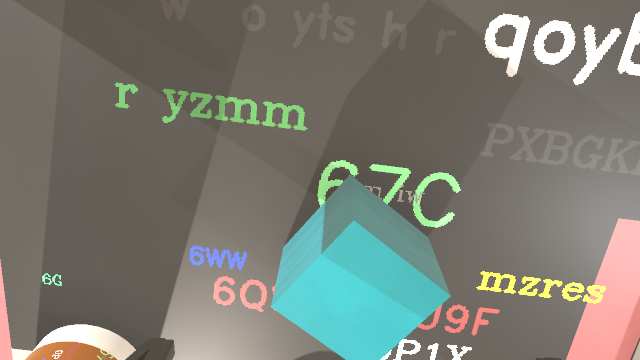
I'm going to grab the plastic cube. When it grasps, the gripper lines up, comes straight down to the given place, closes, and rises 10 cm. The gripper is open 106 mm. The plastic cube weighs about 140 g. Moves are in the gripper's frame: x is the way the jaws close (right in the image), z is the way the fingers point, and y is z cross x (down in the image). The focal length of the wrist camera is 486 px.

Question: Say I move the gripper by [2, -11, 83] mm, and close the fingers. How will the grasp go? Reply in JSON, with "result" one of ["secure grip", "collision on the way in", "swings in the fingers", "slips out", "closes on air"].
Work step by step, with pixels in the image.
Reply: Open fingertips: [235, 203] and [472, 214]
Their height above the table: 32 mm
Way in: clear.
The fingers overlap it by 23 mm from their tips.
They meet a corner or a slope.
That's too steep for friction to hold.
Answer: {"result": "slips out"}

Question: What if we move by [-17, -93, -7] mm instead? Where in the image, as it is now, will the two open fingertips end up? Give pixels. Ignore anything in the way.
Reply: [59, 13] and [549, 33]

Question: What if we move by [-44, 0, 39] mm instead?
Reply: [91, 270] and [374, 284]

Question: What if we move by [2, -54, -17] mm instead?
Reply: [145, 203] and [618, 224]

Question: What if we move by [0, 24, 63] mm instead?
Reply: [223, 295] and [466, 307]
